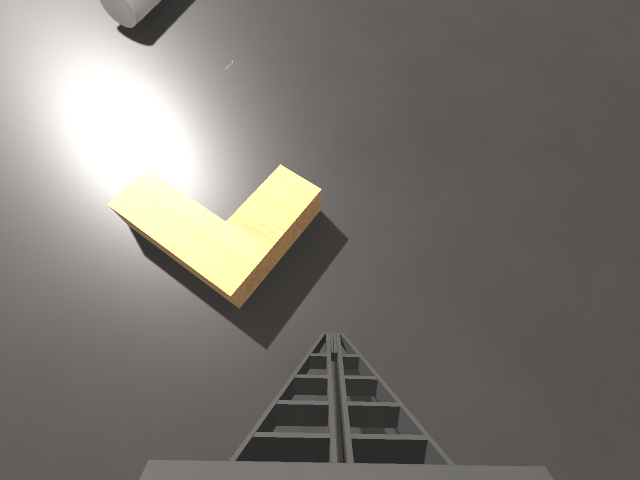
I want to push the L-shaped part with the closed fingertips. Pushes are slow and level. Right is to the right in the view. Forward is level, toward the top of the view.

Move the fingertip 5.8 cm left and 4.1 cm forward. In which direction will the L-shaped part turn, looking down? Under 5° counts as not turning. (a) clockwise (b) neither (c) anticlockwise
a

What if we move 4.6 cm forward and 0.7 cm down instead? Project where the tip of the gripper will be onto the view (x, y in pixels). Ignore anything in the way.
(330, 256)

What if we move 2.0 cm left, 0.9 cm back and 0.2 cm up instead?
(290, 354)
